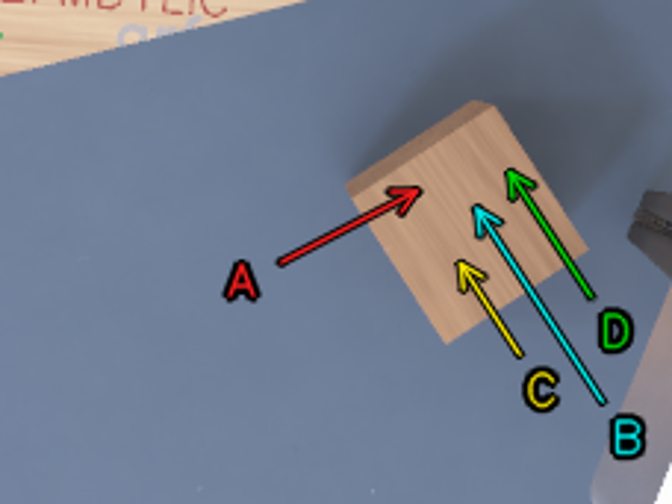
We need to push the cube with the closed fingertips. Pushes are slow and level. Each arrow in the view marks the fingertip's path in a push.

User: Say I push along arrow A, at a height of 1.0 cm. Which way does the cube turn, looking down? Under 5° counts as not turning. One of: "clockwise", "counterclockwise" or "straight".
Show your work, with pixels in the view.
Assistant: The push goes from (280, 262) to (416, 191).
In the view, it goes mostly right.
The center of mass is at (460, 215). Projected to the push's height, it's at (455, 211).
The push's line passes above the center of mass.
Pushing right, above the center of mass, turns it clockwise.
Answer: clockwise
